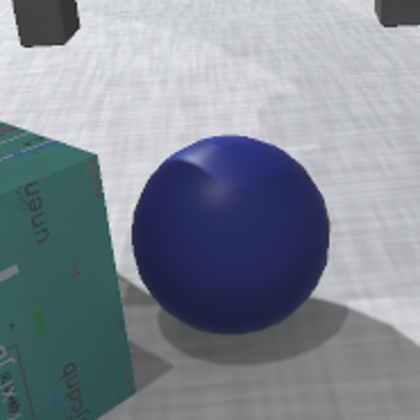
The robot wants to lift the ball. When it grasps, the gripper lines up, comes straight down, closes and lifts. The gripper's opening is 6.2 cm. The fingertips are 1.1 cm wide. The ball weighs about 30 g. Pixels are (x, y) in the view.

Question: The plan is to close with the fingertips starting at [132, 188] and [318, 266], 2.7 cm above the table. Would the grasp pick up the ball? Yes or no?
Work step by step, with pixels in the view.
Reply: Way in: clear.
The fingers overlap it by 1.9 cm from their tips.
Width at the pads: 4.3 cm
Once gripped, the pads press on it about 10° from head-on.
Weight: about 30 g
Center of mass: [231, 235], 0.4 cm horizontally from the middle of where it's gripped
The pads can hold that.
Answer: Yes
